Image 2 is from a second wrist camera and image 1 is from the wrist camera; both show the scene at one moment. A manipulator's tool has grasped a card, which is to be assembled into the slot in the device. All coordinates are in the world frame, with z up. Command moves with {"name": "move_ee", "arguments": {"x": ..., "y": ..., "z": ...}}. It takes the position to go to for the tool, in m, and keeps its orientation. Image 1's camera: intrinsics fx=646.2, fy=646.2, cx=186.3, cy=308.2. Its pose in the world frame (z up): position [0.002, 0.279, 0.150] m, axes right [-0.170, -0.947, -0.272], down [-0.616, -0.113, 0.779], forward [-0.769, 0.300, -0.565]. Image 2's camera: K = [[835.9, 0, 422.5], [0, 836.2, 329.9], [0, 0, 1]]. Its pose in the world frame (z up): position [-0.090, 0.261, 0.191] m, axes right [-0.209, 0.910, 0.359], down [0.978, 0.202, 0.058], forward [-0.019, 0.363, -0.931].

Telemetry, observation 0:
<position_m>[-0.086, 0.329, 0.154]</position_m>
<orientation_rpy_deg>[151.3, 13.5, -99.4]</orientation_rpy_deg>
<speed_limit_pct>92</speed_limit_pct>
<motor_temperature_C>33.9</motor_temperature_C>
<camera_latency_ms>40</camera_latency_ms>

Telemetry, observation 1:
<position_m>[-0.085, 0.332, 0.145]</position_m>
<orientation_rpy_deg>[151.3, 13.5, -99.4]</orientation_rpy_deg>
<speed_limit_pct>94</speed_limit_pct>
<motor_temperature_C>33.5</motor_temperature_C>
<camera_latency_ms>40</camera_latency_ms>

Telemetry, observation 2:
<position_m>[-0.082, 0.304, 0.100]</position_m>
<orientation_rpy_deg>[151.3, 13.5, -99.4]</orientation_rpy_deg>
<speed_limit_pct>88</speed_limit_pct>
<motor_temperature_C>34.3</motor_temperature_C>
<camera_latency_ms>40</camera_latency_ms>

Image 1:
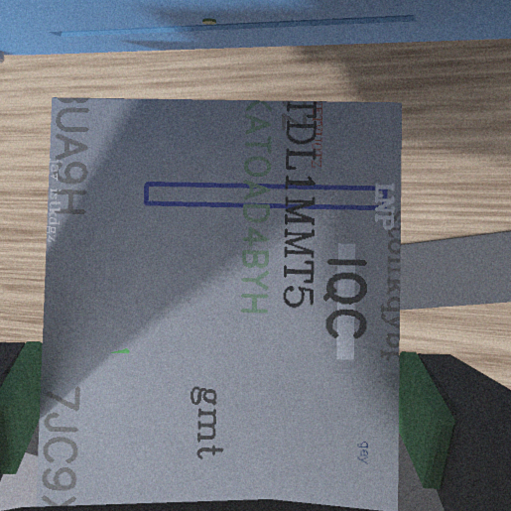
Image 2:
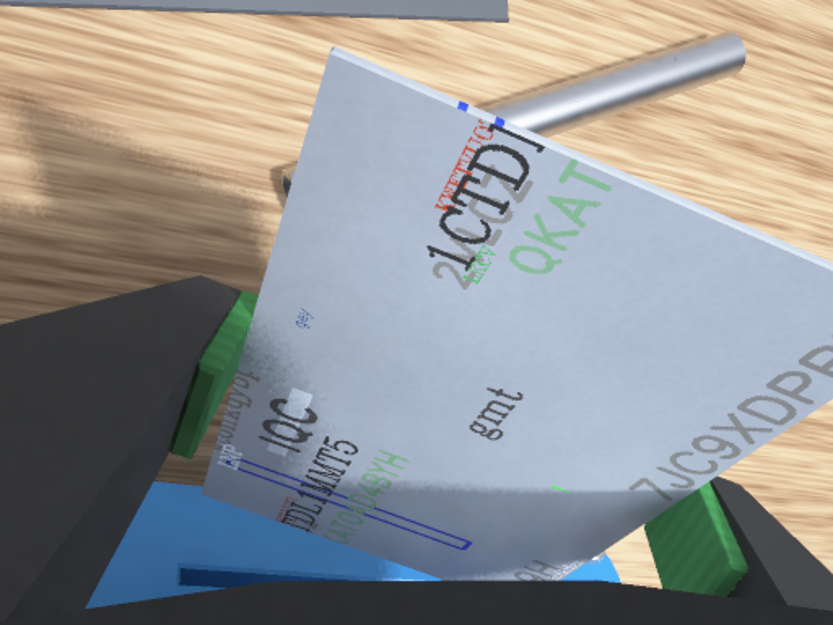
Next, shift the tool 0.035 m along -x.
{"name": "move_ee", "arguments": {"x": -0.117, "y": 0.304, "z": 0.100}}
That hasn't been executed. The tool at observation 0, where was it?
[-0.086, 0.329, 0.154]
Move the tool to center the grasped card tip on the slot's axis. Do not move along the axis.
{"name": "move_ee", "arguments": {"x": -0.082, "y": 0.305, "z": 0.100}}
